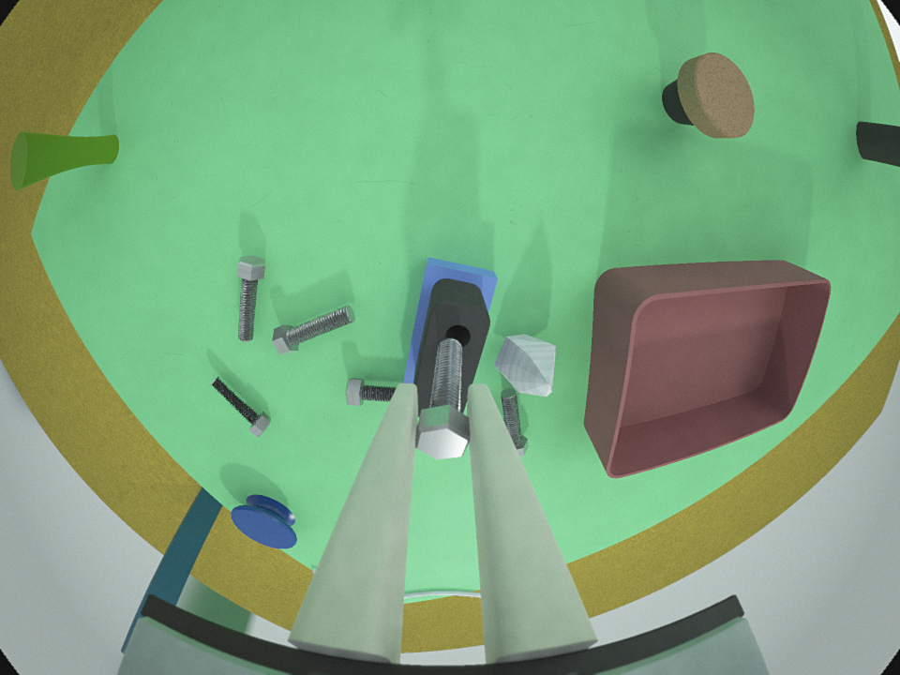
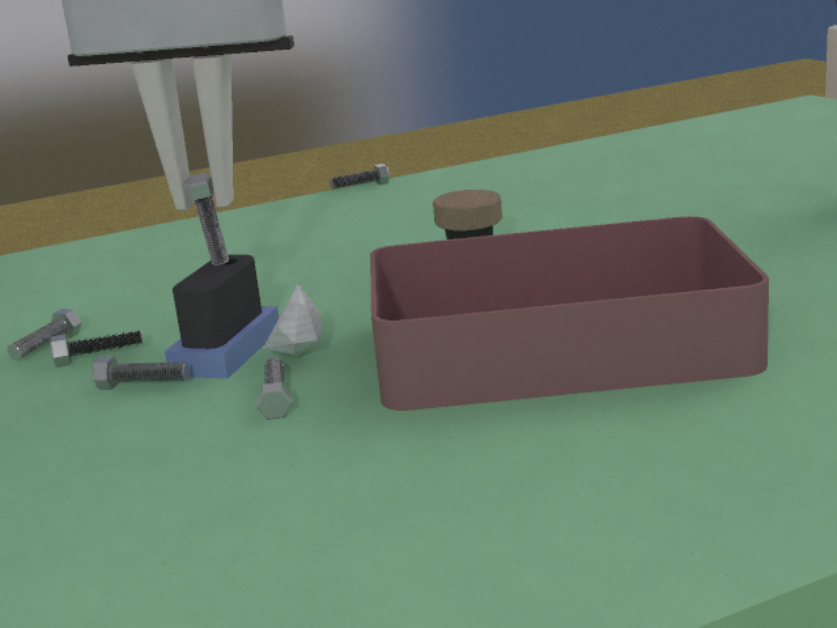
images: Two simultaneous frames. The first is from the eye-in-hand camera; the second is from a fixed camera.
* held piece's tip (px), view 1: (450, 347)
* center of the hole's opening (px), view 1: (457, 336)
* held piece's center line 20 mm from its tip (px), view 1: (447, 379)
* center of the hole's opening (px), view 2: (228, 261)
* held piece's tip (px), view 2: (220, 261)
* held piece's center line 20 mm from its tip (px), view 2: (211, 229)
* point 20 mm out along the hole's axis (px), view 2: (223, 227)
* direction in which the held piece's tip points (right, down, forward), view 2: [0.17, 0.87, 0.47]
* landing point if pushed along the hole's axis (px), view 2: (221, 264)
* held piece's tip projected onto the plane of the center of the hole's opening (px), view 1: (450, 346)
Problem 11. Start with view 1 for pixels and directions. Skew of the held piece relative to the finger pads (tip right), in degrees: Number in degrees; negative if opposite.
+4
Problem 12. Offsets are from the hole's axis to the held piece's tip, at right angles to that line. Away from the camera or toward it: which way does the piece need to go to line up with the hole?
toward
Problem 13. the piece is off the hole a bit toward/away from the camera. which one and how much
away, 4.0 mm
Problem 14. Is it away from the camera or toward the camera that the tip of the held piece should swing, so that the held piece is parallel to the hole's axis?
away
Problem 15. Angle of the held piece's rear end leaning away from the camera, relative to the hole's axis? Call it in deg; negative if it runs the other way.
+7
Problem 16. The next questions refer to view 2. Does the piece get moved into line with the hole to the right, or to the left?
right
